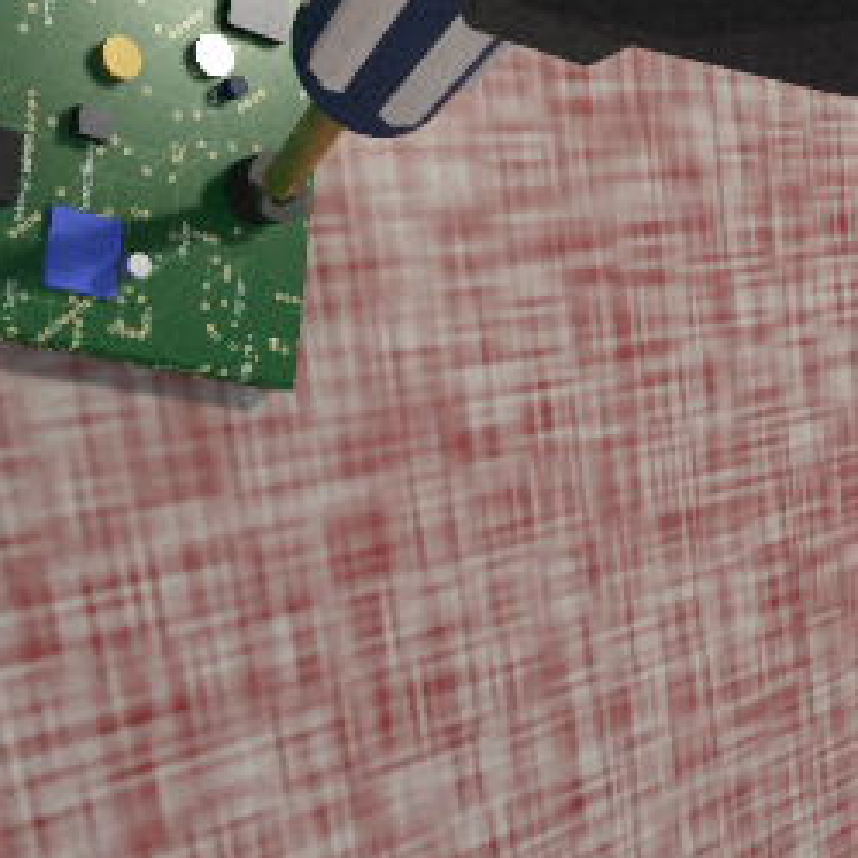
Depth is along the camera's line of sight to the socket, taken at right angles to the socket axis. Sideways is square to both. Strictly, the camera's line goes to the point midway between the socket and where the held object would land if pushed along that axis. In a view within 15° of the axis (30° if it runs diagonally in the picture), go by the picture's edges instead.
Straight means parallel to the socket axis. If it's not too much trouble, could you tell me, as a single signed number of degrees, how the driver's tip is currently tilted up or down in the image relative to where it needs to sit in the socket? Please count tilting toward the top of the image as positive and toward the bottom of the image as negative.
-13°
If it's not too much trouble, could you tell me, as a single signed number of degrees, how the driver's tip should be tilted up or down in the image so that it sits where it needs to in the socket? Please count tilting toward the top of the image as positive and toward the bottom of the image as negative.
+13°
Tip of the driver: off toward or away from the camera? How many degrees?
Away, 15°
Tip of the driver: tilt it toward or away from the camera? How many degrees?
Toward, 15°
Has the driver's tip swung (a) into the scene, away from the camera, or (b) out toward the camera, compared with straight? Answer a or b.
a
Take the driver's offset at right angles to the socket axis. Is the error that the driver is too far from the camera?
No
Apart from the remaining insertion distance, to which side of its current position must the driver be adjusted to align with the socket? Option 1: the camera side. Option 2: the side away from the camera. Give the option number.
2
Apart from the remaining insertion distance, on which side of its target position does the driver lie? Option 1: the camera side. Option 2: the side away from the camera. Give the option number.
1
